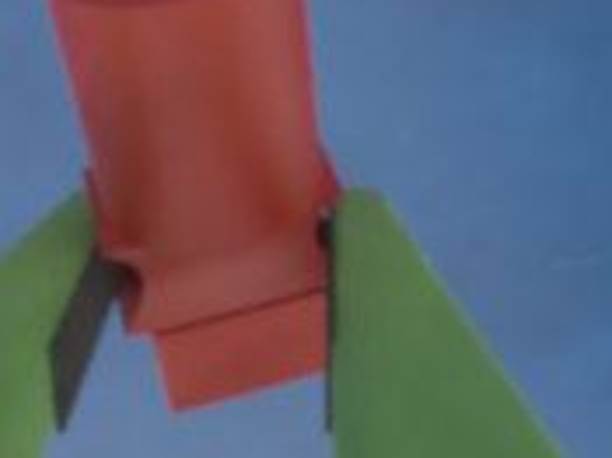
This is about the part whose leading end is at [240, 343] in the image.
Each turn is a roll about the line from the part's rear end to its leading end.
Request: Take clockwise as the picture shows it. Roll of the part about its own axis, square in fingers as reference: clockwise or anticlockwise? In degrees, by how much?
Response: anticlockwise, 17°

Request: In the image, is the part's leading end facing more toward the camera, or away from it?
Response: away

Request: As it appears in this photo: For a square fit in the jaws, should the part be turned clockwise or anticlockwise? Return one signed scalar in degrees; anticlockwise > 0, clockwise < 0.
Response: -17
